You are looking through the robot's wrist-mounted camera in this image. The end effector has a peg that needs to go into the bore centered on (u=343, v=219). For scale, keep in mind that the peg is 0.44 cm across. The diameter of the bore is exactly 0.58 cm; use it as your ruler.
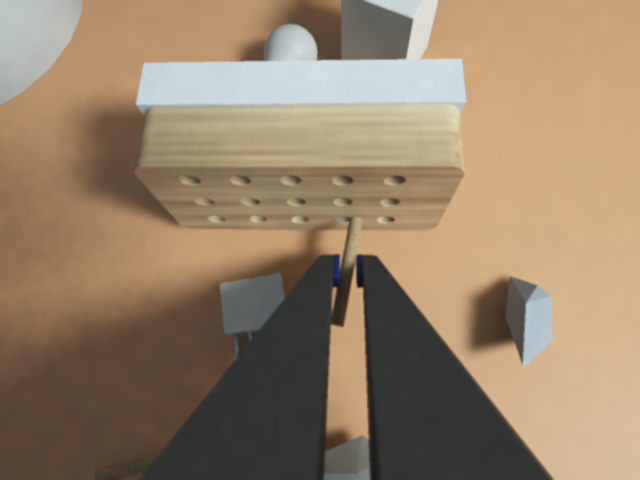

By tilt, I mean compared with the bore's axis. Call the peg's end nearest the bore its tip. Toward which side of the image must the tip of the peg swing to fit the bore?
Left

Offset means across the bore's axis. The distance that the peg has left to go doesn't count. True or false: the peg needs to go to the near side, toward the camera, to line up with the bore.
False

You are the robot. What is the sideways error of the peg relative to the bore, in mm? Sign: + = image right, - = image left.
+4.5 mm

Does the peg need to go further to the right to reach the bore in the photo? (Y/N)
N
